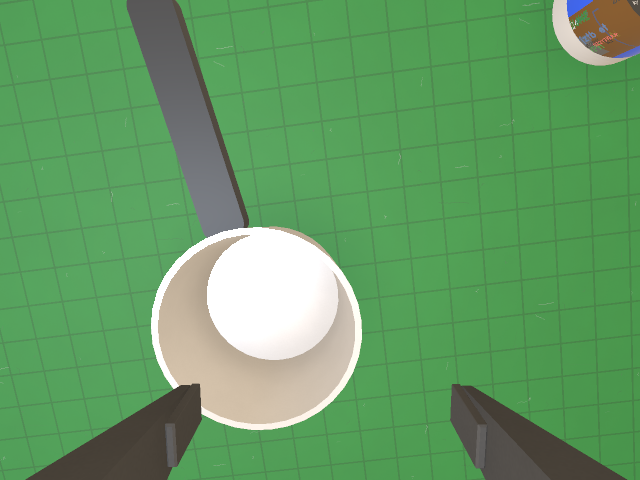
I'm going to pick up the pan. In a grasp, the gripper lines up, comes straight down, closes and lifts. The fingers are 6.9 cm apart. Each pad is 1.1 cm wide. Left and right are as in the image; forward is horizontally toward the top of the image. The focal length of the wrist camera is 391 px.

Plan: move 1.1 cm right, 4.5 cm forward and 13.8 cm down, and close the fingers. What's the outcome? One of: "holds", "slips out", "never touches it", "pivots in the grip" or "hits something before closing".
hits something before closing
